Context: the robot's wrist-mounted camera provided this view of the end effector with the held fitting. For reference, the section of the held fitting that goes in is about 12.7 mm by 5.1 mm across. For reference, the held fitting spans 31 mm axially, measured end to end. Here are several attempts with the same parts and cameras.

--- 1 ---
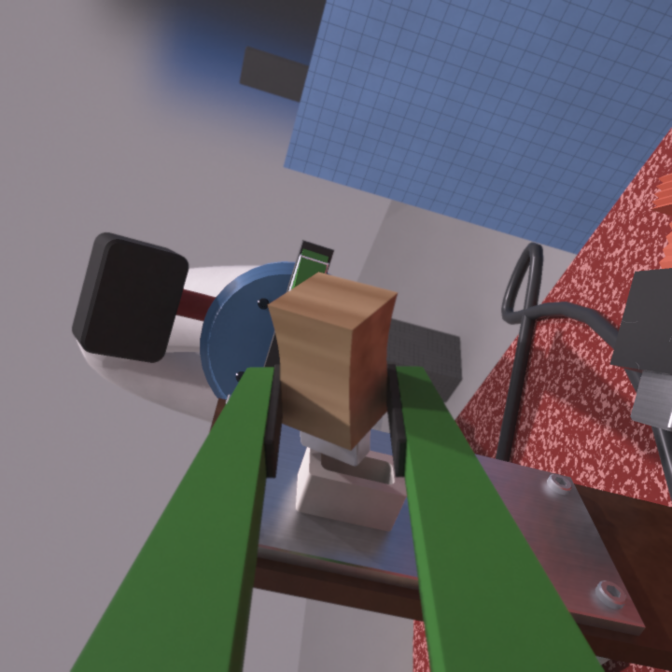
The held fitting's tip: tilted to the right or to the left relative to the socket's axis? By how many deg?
Right, 15.9°

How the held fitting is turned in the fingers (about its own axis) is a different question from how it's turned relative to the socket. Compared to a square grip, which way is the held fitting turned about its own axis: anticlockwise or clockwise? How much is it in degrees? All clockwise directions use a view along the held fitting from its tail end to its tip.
Clockwise, 32.0°

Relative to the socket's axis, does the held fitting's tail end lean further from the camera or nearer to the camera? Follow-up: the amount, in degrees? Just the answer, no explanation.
Nearer, 6.4°

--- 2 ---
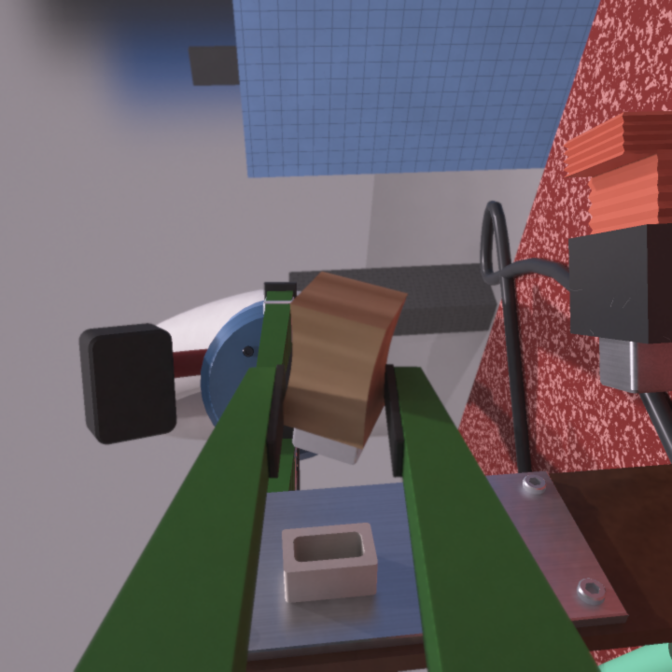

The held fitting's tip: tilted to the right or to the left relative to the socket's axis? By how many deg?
Left, 7.8°

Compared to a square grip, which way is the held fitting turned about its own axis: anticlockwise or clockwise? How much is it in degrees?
Clockwise, 18.6°

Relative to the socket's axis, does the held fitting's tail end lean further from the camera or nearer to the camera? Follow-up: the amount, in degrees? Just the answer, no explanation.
Further, 0.9°
